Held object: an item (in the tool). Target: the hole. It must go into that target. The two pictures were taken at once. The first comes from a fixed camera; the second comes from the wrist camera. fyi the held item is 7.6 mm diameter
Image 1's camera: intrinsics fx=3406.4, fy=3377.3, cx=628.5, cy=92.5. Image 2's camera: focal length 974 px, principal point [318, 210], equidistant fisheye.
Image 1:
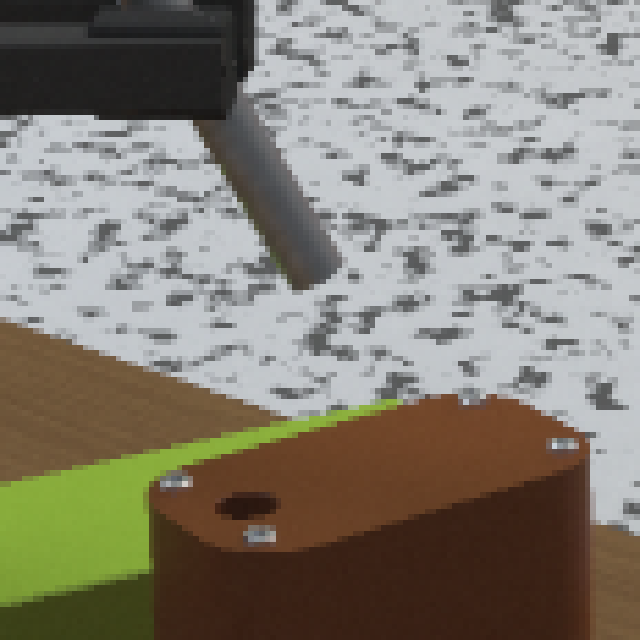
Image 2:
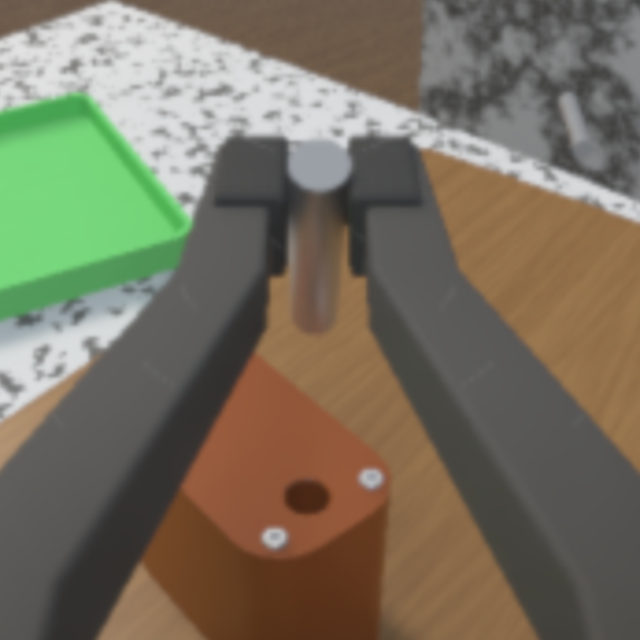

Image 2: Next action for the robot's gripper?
Swing the item's rear end 27° further from the camera, pivoting on its tip. Move the item 1.3 mm to the left and 10.5 mm nearer to the camera. Then push it straight in.
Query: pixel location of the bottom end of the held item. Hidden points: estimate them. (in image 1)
[318, 276]
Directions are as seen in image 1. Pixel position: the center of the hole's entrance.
[246, 504]
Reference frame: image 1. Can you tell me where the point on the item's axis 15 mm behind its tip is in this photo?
[258, 175]
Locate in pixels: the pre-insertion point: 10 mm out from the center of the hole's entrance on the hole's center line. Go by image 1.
[243, 432]
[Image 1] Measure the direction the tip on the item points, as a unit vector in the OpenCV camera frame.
[0.47, 0.85, 0.26]
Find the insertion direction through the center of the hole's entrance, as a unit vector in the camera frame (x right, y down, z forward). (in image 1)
[0.01, 0.96, 0.30]
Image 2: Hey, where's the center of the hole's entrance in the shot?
[307, 496]
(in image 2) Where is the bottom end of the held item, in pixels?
[314, 312]
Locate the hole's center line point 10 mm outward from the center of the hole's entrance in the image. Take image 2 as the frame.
[307, 456]
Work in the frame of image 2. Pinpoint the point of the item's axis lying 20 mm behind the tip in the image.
[316, 252]
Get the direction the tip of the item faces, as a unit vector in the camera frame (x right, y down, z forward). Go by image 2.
[-0.02, 0.51, 0.86]
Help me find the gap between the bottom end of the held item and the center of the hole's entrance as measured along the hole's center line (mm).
31.8 mm
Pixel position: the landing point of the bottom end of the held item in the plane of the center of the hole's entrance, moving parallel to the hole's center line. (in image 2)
[314, 452]
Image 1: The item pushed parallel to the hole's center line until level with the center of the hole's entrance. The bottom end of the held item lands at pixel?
[327, 509]
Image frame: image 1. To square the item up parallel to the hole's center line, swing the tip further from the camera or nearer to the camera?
Further
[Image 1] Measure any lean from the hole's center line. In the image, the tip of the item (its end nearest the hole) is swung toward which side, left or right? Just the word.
right
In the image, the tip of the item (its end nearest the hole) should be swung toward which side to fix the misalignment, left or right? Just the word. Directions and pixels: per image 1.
left
